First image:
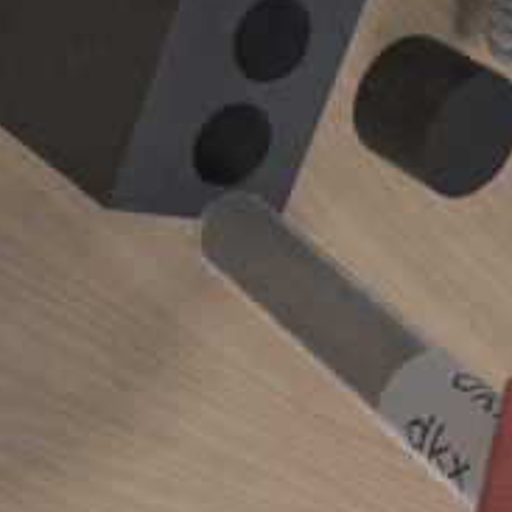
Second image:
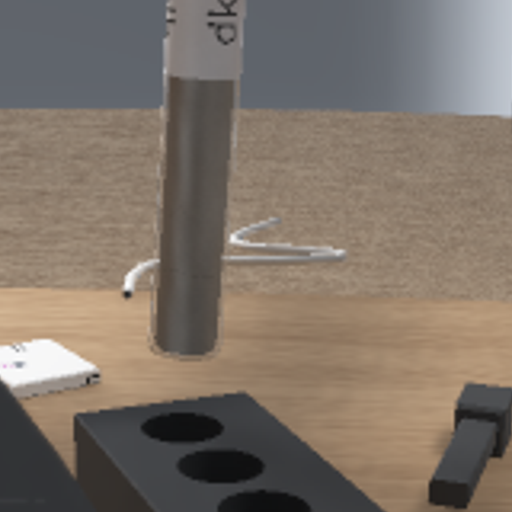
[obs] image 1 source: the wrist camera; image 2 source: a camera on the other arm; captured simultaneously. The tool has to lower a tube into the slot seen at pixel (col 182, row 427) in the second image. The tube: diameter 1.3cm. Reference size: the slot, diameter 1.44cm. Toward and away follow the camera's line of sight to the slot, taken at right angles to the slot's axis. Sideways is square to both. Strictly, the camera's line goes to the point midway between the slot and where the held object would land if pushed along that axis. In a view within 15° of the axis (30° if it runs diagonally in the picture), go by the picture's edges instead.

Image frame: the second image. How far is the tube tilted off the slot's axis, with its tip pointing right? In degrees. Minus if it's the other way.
-4
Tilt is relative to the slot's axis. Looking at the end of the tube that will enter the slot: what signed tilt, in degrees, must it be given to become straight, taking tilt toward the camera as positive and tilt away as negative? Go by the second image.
-3°
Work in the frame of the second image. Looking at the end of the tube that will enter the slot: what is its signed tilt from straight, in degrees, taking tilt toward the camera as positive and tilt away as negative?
3°
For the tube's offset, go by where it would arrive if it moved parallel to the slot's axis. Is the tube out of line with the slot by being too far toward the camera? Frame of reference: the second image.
No
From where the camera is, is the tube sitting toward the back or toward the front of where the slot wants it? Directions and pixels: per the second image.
back
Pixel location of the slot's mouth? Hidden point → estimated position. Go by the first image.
(233, 145)
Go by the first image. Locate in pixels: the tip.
(228, 227)
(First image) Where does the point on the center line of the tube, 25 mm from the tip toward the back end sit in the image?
(318, 305)
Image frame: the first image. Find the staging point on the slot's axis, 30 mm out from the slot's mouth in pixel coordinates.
(354, 227)
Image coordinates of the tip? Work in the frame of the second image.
(184, 351)
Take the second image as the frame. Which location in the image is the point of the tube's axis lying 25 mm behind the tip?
(194, 213)
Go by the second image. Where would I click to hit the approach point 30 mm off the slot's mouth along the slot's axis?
(181, 260)
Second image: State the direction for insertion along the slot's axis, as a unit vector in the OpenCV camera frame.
[0.05, 0.92, 0.38]
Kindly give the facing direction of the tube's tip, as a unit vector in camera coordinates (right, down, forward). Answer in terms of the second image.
[-0.02, 0.94, 0.34]
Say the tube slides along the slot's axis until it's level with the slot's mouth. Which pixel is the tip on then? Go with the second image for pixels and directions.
(184, 405)
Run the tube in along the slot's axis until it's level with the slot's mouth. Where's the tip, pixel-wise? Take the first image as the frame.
(190, 199)
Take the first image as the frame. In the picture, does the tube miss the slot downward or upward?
It misses downward in the picture.
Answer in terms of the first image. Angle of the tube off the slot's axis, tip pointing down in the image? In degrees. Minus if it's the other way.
-3
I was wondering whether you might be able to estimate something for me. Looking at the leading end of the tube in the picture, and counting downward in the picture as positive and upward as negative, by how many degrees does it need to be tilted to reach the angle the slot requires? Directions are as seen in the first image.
+3°
